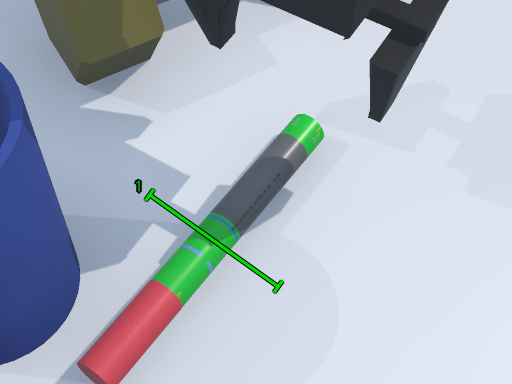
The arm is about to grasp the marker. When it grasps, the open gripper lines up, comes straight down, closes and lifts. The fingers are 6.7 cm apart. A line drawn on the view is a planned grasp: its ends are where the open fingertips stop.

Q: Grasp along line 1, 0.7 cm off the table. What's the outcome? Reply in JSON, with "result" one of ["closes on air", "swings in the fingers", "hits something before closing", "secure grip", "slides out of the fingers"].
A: {"result": "secure grip"}

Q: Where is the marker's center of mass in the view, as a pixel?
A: [212, 239]
